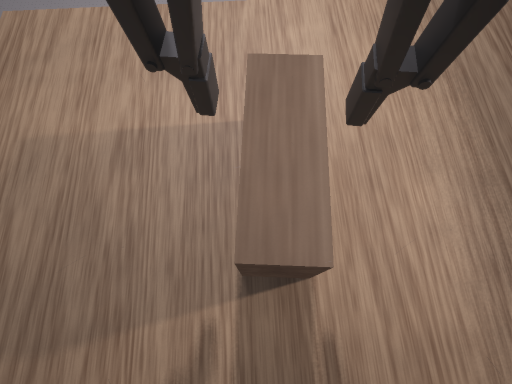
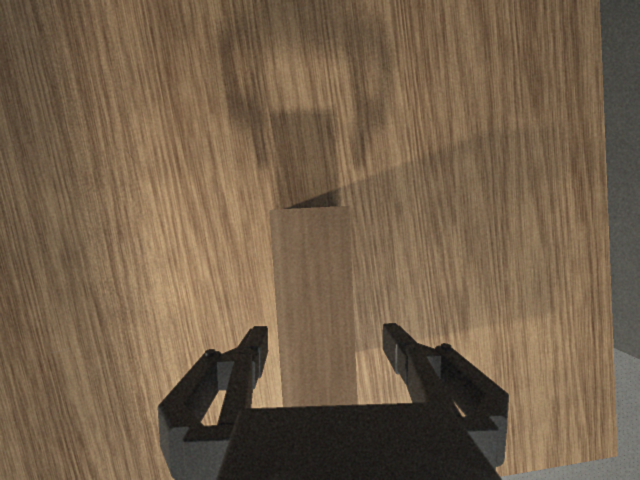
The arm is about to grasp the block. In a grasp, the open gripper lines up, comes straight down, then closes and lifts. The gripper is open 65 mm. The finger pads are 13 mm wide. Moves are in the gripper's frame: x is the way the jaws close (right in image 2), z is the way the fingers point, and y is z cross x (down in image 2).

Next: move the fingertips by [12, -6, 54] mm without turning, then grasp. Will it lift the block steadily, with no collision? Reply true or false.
false
